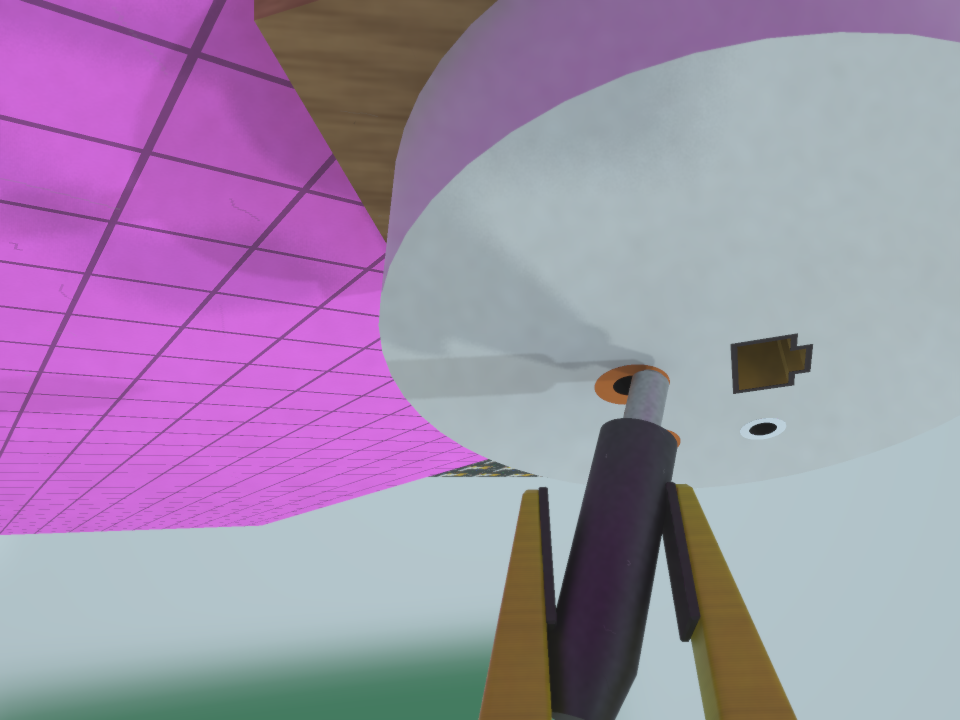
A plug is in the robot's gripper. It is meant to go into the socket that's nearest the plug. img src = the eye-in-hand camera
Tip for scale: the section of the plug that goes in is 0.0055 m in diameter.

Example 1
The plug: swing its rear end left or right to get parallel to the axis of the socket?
right
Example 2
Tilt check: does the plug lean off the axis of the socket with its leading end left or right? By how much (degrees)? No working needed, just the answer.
right, 16 degrees
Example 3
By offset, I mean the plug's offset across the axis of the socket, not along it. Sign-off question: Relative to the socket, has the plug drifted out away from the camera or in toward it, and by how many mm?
In toward the camera, 4.2 mm
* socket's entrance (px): [631, 385]
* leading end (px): [651, 377]
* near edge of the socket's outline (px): [630, 375]
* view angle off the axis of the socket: 58 degrees
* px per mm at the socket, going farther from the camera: 3.4
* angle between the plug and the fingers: 18 degrees
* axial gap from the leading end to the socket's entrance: 1.6 mm
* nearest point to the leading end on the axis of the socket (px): [632, 393]
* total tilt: 17 degrees
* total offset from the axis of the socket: 5.2 mm
